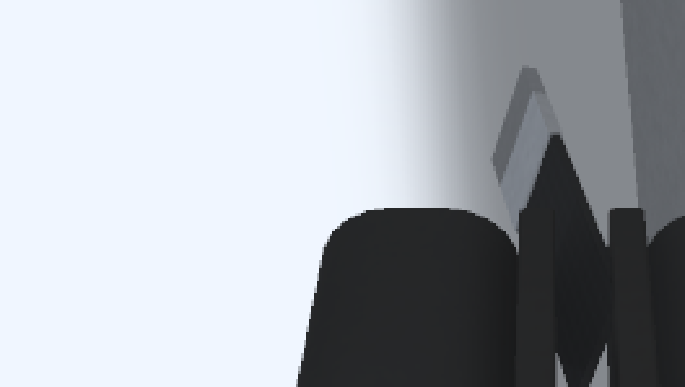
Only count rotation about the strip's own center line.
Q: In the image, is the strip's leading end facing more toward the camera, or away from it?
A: away
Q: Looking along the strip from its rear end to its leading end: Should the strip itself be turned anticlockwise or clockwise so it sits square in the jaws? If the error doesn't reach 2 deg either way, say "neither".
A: anticlockwise
